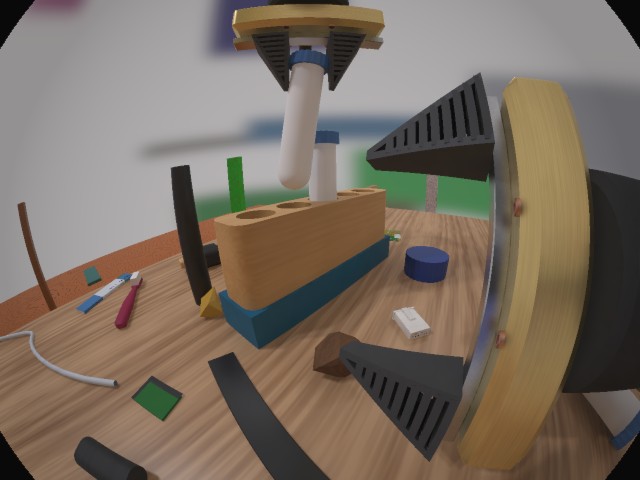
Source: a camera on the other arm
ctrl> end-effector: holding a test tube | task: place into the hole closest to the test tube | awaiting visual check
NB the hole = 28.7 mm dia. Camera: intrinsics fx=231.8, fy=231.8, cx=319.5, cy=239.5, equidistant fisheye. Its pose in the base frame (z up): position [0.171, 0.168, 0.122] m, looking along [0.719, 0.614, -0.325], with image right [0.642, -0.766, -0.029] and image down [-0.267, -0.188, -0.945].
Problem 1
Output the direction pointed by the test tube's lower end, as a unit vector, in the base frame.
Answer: [-0.11, 0.11, -0.99]
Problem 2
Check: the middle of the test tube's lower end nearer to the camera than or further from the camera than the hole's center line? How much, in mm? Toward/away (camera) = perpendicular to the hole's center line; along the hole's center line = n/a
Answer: Unclear from this view: probably between 9.0 mm nearer and 11.0 mm further. A closer look or another angle would help.
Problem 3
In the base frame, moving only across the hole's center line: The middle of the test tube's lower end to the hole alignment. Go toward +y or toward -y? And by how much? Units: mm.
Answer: +y, 2.7 mm
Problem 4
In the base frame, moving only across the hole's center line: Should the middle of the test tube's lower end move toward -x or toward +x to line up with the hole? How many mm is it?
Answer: +x, 3.0 mm
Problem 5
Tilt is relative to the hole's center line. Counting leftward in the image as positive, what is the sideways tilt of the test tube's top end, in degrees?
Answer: -9°
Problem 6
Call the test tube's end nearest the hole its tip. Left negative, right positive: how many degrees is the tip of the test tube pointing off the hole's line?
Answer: -9°
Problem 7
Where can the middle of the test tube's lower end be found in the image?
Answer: (292, 189)
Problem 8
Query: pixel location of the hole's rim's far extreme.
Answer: (293, 202)
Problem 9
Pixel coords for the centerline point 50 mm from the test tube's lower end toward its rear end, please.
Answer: (300, 125)
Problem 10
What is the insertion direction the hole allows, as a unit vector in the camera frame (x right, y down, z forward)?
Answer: [0.03, 0.95, 0.33]
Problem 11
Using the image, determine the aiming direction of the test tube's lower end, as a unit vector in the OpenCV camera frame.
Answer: [-0.12, 0.94, 0.31]
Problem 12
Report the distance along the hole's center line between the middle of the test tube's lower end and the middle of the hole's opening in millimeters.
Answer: 13.2 mm
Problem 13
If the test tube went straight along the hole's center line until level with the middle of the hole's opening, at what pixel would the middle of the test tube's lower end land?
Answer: (293, 206)
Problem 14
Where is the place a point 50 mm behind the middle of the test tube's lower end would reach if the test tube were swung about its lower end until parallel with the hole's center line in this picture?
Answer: (290, 125)
